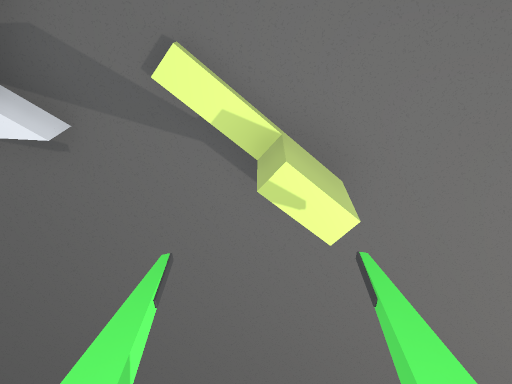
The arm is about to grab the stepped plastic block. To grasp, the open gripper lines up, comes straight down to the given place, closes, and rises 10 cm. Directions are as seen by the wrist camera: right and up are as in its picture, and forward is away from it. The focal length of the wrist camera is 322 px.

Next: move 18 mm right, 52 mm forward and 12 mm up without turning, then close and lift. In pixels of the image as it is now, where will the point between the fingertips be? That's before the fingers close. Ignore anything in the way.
(287, 223)

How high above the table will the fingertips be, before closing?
34 mm

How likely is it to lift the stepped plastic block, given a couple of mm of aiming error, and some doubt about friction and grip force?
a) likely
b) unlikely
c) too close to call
b

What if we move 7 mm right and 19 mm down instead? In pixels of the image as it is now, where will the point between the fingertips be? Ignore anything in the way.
(276, 290)

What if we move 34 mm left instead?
(202, 255)

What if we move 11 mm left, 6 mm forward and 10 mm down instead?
(244, 270)

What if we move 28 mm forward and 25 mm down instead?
(262, 285)

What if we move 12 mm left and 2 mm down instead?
(242, 259)

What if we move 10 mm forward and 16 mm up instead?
(263, 224)

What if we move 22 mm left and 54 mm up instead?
(223, 157)

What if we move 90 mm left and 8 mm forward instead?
(105, 253)
